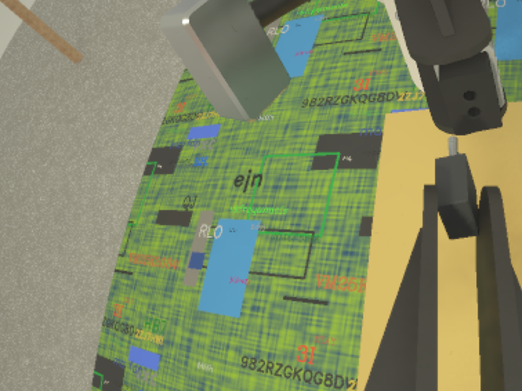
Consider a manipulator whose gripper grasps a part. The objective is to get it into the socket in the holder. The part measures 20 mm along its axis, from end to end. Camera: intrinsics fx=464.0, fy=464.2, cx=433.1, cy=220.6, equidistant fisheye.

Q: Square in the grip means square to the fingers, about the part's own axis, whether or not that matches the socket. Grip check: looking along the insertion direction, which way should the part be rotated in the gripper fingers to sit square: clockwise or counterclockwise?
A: Clockwise

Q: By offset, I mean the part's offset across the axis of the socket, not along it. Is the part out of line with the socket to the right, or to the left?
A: left

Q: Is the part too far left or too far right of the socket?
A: left

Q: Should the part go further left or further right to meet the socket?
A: right
